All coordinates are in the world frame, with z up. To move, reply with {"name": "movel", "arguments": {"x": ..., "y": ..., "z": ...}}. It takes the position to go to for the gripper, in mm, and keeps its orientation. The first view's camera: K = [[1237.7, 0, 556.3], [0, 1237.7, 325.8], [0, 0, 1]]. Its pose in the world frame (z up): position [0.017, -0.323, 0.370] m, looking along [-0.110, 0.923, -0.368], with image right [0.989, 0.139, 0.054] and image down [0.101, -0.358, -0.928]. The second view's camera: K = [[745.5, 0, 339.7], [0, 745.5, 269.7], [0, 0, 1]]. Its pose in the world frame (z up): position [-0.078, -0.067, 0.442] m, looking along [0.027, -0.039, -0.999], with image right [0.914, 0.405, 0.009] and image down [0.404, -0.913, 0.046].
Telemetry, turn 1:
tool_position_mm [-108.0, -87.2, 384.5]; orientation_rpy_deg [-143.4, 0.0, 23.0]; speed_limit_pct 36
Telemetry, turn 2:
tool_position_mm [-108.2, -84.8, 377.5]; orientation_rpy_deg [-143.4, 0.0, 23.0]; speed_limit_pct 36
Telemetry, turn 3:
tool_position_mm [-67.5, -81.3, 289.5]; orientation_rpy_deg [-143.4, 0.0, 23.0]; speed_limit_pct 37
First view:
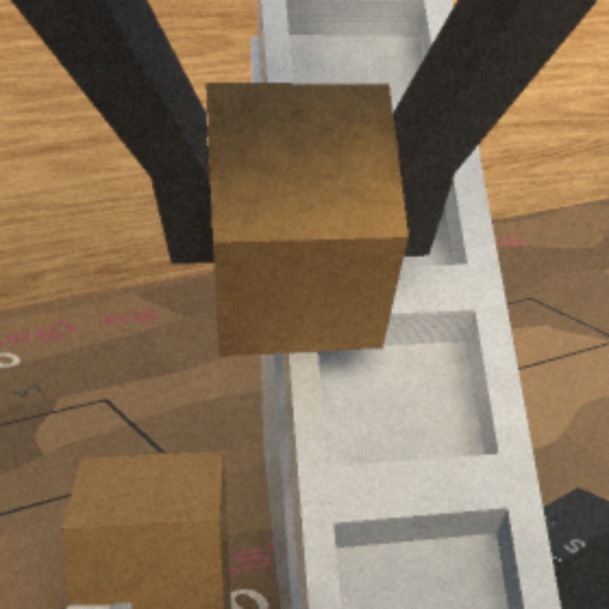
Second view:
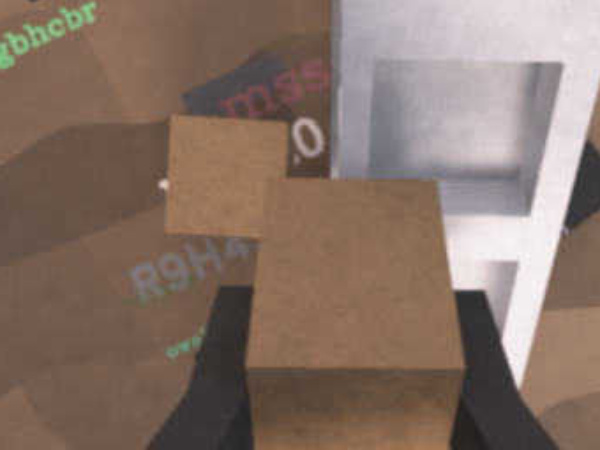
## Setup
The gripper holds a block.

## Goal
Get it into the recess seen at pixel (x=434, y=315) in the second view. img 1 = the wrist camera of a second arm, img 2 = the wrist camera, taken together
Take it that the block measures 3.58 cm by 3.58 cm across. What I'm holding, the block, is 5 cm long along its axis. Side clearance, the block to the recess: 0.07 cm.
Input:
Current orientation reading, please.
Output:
[-143.4, 0.0, 23.0]
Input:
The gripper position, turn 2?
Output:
[-108.2, -84.8, 377.5]
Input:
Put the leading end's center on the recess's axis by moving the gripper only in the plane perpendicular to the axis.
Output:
{"name": "movel", "arguments": {"x": -38.9, "y": -91.7, "z": 273.4}}
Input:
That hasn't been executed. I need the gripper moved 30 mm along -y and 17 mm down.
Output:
{"name": "movel", "arguments": {"x": -67.5, "y": -111.3, "z": 272.5}}
